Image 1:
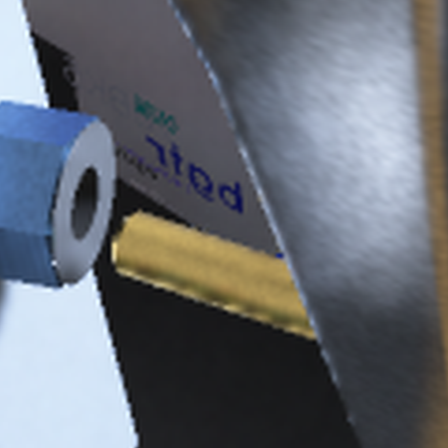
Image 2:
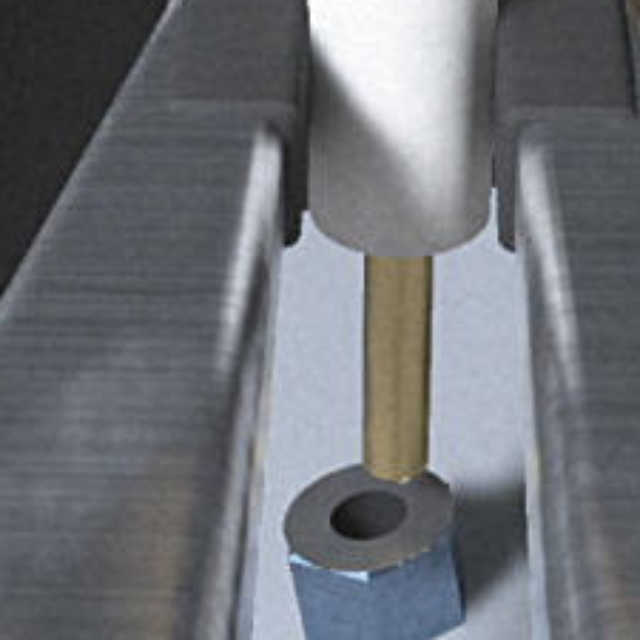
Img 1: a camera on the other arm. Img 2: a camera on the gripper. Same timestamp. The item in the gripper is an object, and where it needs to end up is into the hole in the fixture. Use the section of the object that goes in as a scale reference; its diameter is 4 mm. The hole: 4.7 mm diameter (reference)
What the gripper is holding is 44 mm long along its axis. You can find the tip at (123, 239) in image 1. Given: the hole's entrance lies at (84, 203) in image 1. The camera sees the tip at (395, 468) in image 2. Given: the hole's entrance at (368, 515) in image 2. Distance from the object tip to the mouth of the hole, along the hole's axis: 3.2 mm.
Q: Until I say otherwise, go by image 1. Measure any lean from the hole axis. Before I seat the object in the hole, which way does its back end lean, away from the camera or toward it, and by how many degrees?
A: Toward the camera, by 5 degrees.

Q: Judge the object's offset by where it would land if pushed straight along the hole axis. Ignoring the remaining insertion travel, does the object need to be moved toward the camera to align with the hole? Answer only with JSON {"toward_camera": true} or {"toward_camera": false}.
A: {"toward_camera": false}

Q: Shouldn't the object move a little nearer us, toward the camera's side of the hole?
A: No

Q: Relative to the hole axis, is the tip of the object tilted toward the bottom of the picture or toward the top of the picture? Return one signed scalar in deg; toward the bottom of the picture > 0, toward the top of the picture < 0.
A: -8

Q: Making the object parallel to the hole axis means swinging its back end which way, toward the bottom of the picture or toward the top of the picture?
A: up
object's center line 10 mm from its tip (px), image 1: (269, 289)
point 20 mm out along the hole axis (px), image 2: (313, 235)
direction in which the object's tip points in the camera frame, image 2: [-0.01, 0.89, 0.46]
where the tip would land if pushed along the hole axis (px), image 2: (403, 511)
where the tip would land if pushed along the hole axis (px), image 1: (73, 230)
